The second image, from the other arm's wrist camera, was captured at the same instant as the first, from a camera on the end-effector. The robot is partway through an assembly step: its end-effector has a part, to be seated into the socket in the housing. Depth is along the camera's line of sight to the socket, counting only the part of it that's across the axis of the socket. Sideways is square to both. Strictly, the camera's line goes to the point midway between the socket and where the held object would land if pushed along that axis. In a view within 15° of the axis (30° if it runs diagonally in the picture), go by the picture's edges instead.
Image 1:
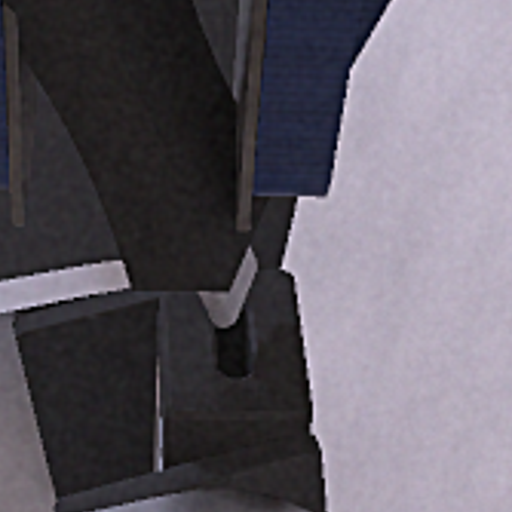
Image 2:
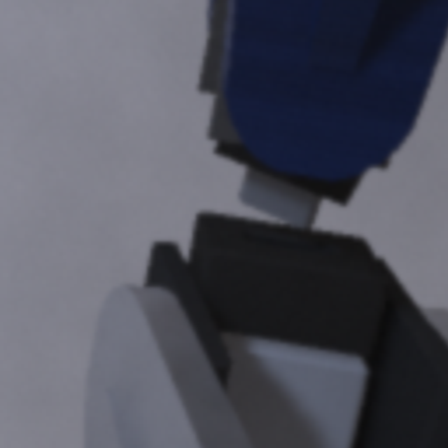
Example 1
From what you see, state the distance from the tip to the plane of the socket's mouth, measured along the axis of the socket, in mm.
2.5 mm
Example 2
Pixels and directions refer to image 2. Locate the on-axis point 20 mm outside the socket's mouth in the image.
(337, 15)
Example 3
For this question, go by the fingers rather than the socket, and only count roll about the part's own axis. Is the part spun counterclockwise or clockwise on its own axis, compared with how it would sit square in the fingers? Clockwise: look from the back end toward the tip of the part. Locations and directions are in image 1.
Clockwise
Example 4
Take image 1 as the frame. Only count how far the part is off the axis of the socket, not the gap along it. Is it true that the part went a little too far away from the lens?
Yes
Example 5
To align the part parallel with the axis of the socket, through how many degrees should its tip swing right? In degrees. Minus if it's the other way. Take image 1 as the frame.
-22
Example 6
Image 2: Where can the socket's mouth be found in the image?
(289, 242)
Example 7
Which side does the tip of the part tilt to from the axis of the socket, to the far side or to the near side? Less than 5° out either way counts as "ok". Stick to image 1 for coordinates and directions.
ok
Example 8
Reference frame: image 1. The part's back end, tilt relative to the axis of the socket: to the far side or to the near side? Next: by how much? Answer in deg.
Near side, 3°
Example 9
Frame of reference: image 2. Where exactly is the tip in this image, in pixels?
(275, 211)
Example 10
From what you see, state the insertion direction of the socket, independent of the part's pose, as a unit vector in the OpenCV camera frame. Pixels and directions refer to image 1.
[-0.07, 0.80, 0.60]
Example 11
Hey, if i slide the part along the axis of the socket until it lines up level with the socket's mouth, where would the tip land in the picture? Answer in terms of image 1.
(234, 320)
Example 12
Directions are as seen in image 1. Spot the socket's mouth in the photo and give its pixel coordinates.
(233, 337)
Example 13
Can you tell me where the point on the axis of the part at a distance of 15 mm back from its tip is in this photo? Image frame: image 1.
(161, 131)
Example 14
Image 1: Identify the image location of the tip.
(236, 294)
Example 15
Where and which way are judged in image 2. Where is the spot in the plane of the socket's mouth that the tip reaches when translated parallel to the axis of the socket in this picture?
(269, 238)
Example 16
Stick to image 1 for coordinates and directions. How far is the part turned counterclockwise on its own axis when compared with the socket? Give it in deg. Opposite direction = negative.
-23
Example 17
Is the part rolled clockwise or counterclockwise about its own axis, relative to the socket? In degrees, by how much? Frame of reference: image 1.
Clockwise, 23°
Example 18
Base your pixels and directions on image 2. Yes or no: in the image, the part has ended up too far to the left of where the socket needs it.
Yes
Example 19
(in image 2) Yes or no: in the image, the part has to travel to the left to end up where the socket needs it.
No
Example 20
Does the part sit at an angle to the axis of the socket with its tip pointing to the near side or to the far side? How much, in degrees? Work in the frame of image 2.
Far side, 21°
